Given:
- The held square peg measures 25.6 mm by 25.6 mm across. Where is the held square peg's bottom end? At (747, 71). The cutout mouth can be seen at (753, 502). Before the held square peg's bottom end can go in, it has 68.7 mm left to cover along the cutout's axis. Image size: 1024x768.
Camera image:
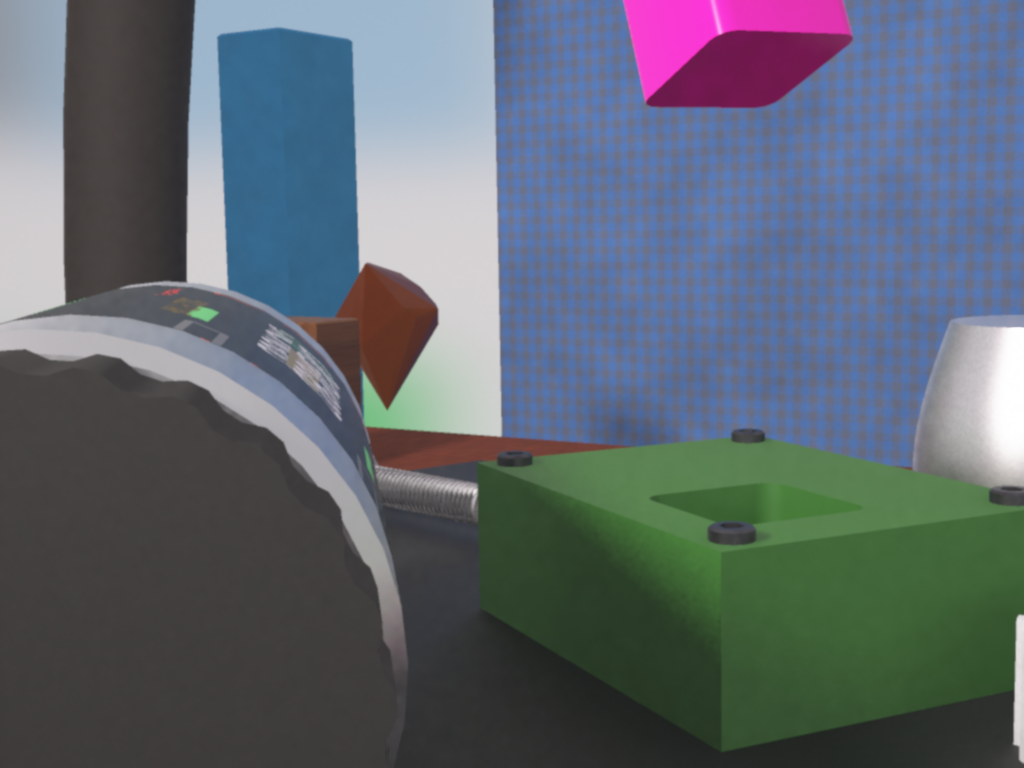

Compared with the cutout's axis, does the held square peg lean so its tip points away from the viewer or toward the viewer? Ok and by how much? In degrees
toward, 17°

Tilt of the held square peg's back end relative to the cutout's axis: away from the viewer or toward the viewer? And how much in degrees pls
away, 17°

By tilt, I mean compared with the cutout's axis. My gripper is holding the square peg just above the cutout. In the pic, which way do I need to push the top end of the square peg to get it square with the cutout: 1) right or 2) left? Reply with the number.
1

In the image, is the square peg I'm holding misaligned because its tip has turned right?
Yes

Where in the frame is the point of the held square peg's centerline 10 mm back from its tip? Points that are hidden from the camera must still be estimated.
(733, 14)

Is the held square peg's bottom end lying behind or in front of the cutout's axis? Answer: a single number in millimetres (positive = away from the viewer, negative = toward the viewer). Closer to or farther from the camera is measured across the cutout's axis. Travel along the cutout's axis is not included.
1

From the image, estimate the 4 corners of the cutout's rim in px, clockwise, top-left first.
(640, 496), (772, 481), (872, 508), (731, 527)

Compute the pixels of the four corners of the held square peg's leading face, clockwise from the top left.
(638, 107), (721, 29), (861, 34), (769, 108)

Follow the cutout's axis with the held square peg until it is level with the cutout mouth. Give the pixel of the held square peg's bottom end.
(746, 501)

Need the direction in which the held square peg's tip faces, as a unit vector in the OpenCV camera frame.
[0.18, 0.96, -0.21]
